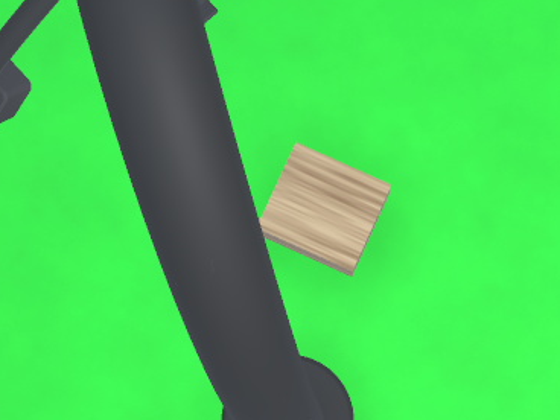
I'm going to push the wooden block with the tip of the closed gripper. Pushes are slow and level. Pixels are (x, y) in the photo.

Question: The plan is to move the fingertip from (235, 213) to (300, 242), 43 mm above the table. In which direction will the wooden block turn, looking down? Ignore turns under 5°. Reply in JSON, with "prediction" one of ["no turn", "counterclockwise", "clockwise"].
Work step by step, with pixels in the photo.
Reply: In the photo, it goes mostly right.
The center of mass is at (324, 211).
The push's line passes below the center of mass.
Pushing right, below the center of mass, turns it counterclockwise.
Answer: {"prediction": "counterclockwise"}
